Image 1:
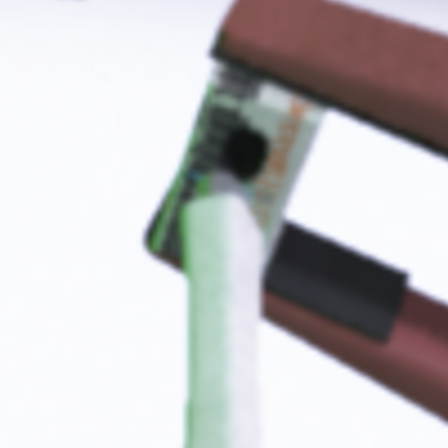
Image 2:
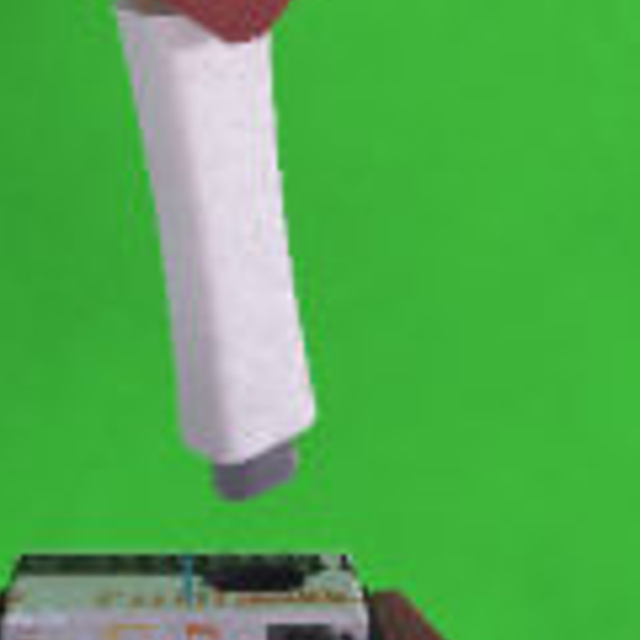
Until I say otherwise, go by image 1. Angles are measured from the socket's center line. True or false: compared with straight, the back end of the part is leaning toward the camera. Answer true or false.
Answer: false

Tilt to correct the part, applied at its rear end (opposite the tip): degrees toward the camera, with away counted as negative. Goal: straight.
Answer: 9°

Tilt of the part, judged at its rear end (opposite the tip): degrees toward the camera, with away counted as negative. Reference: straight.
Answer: -9°

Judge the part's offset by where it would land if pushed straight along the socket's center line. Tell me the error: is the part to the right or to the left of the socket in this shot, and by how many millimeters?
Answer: To the left, 1 millimeter

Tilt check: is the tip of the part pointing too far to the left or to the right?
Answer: left

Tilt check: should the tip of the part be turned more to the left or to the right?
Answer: right

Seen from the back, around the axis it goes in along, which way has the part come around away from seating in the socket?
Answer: Counterclockwise

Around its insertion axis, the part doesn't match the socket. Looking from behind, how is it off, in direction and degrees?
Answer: Counter-clockwise by 36°

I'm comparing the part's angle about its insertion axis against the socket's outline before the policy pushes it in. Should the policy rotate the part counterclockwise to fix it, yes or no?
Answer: No.
